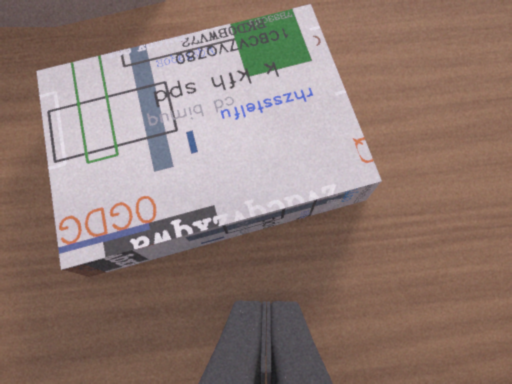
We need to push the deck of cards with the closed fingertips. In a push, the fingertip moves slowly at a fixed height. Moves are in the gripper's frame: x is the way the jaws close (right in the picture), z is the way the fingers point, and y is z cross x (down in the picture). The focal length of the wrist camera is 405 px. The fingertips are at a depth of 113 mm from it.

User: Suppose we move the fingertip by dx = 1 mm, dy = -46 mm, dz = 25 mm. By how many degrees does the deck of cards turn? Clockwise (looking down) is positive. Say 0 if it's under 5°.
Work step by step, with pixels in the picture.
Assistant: The push goes from (266, 327) to (269, 155).
In the picture, it goes mostly up.
The center of mass is at (203, 136). Projected to the push's height, it's at (200, 128).
The push's line passes right of the center of mass.
Pushing up, right of the center of mass, turns it counterclockwise.
Answer: -19

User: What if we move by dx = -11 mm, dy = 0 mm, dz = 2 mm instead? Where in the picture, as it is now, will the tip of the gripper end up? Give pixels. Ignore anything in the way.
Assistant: (226, 322)

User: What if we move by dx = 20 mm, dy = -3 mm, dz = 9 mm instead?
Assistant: (332, 304)

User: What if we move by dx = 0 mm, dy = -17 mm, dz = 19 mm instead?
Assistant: (266, 247)

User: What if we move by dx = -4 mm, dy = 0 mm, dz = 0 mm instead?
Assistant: (250, 327)

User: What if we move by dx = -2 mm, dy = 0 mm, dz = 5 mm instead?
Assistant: (259, 318)

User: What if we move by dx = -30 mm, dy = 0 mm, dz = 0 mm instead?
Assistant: (161, 325)
